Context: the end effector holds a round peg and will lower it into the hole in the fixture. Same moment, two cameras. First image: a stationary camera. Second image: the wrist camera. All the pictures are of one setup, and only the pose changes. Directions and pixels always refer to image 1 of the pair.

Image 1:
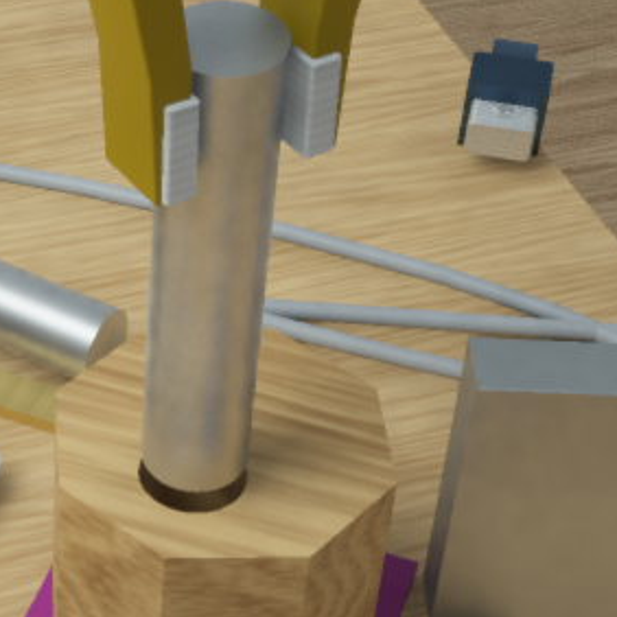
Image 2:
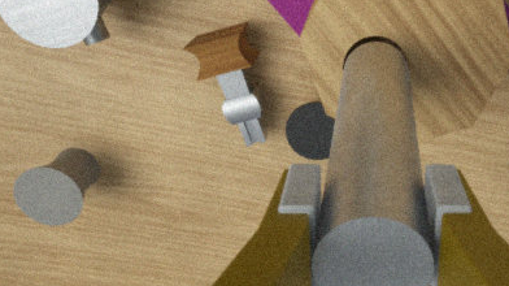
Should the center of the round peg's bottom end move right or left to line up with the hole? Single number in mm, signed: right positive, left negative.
0.0

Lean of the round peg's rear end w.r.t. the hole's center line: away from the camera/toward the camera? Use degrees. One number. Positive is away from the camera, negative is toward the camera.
-3

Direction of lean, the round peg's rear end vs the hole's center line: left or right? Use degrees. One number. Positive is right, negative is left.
0

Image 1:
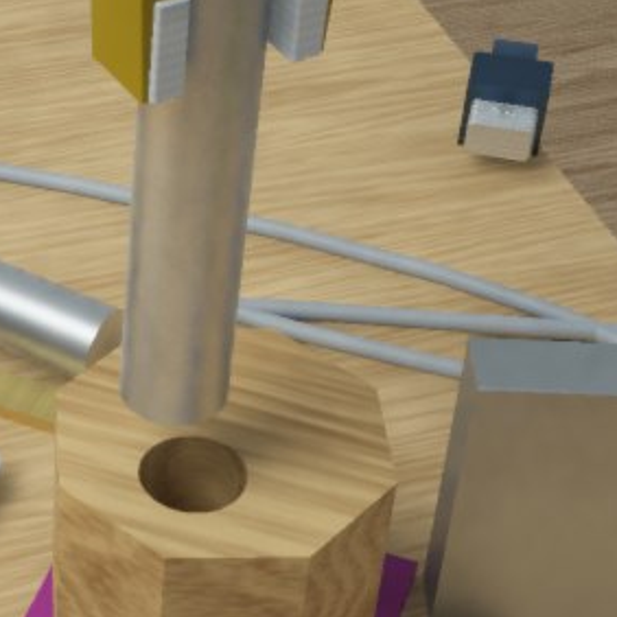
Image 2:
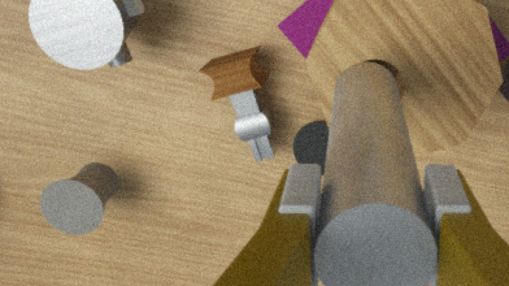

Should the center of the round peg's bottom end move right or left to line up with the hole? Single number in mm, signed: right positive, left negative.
5.9

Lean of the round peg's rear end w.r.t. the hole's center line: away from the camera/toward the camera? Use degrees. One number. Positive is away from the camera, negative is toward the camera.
1

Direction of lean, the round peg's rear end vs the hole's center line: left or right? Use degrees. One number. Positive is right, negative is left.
1

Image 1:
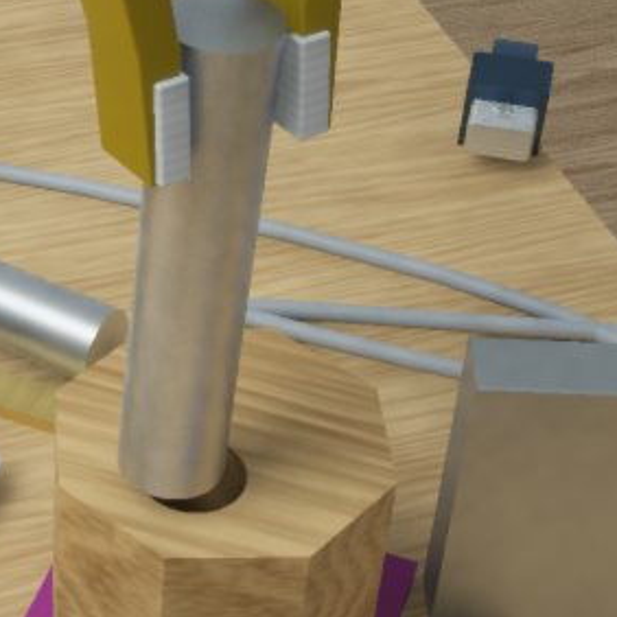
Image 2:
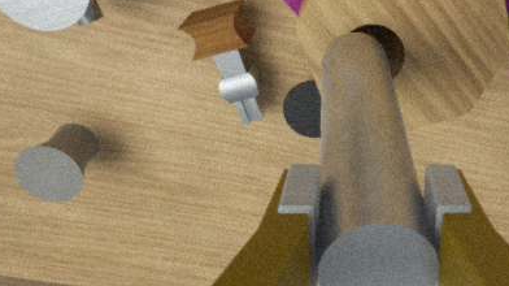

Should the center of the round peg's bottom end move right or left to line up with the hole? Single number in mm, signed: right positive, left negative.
5.5

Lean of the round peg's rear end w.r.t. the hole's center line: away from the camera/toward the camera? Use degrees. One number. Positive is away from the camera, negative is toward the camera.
1

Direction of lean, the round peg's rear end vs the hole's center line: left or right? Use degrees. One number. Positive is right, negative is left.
2

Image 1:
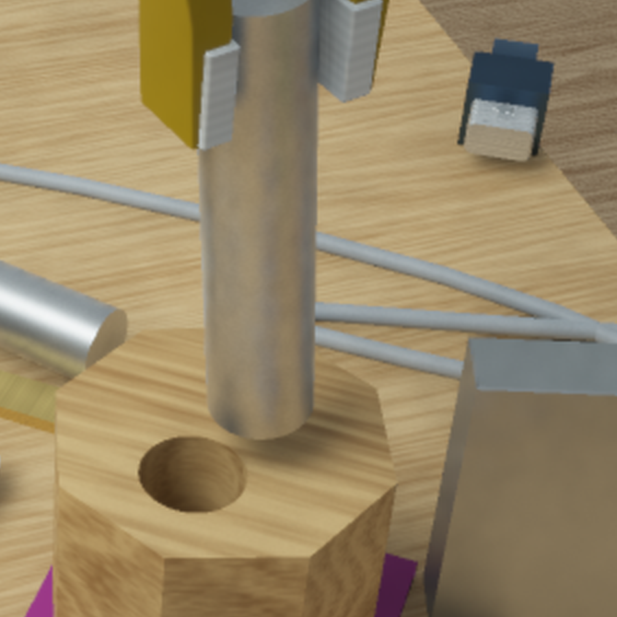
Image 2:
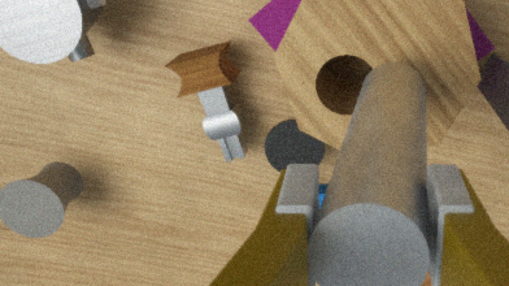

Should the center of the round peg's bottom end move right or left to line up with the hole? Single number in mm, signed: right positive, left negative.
-14.4

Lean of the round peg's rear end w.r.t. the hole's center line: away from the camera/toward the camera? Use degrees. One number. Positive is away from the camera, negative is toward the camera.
-4

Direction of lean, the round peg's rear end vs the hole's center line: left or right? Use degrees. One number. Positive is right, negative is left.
-5

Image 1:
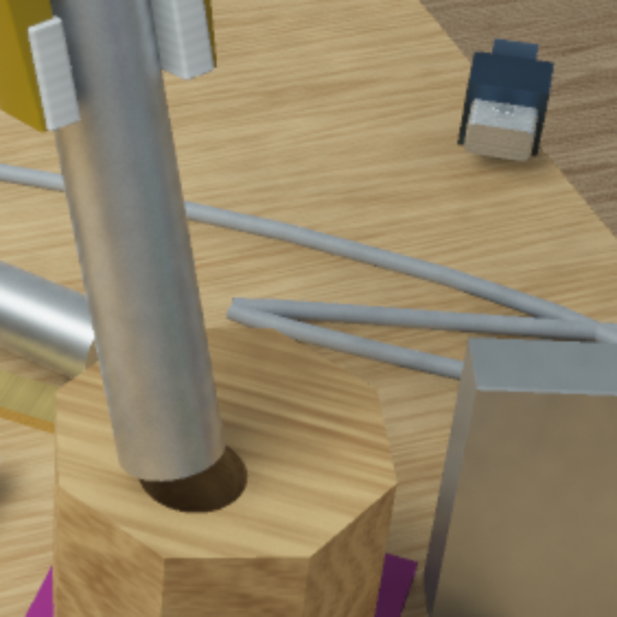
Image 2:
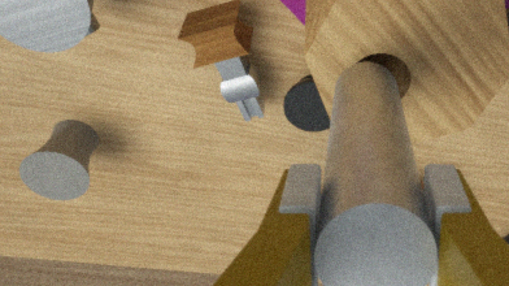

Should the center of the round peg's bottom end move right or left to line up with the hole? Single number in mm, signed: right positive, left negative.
5.5

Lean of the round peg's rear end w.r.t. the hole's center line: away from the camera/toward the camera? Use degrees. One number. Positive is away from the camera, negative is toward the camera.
12

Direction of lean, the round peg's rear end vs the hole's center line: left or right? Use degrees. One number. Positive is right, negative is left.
-12
